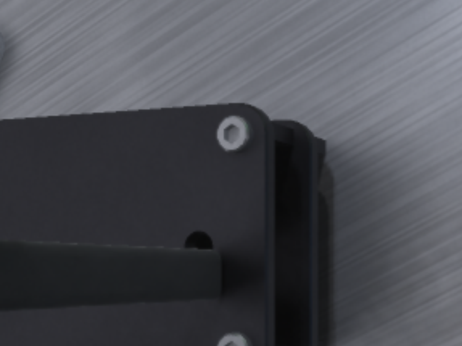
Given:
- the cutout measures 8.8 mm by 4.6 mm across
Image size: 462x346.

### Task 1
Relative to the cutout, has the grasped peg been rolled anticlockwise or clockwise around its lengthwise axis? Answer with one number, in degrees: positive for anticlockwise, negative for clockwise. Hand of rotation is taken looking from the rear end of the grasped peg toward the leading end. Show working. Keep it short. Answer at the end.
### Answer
Across its leading end, its midline runs from (211, 299) to (211, 250)
Matched to the cutout, that would run from (211, 299) to (211, 250)
So it's rolled about 0°
Answer: 0
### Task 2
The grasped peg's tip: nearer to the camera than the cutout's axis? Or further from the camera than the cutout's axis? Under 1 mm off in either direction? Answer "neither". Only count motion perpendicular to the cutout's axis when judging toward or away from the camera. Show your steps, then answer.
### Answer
Leading end at (211, 274), cutout at (198, 259)
Gap along the axis ≈ 1.2 mm
Pushed straight in, it lands at (215, 274)
Its miss has a component of 16.7 px nearer to the camera
Scale that way ≈ 5.25 px/mm
Offset = 16.7 / 5.25 = 3.2 mm
Answer: Nearer
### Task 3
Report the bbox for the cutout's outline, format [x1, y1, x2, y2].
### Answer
[186, 233, 210, 285]
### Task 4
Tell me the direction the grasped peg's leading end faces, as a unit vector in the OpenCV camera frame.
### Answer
[0.33, 0.02, 0.94]
